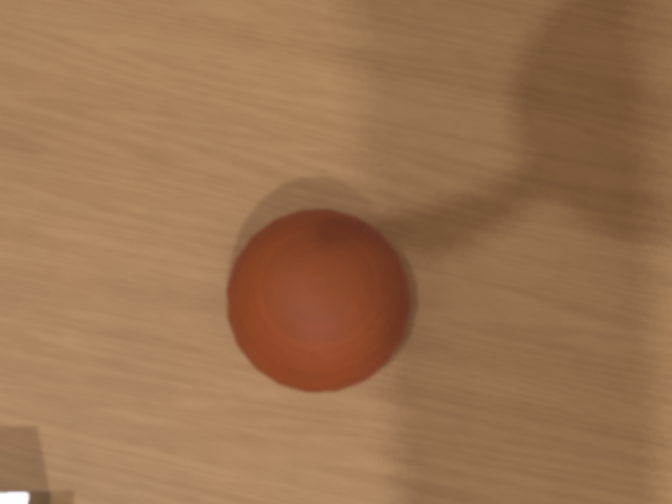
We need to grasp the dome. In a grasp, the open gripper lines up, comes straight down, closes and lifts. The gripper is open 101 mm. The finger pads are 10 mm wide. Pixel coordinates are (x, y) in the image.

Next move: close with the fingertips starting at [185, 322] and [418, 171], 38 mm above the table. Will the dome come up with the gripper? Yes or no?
No
